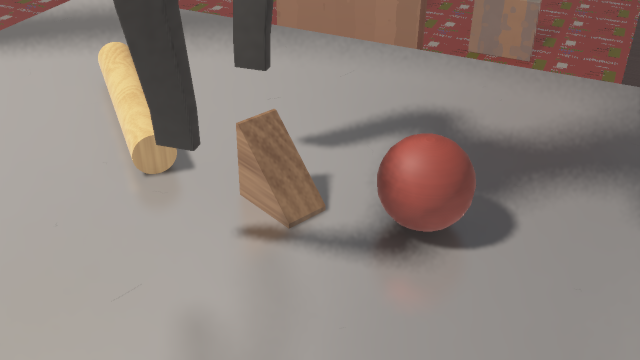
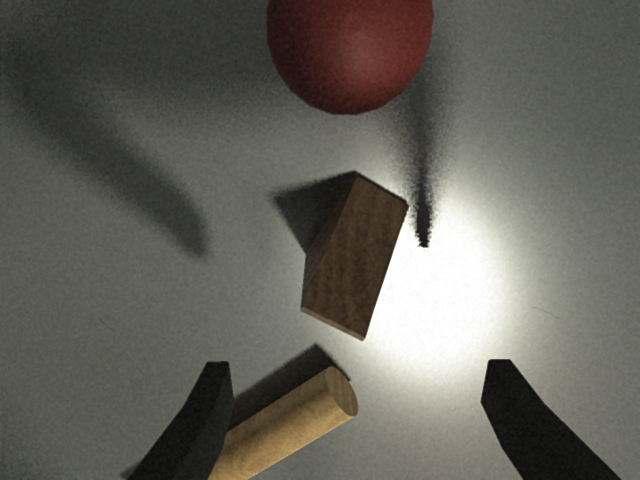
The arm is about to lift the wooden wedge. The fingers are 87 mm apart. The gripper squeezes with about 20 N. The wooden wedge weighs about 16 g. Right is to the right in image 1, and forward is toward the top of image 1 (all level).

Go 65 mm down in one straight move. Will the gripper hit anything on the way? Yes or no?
Yes
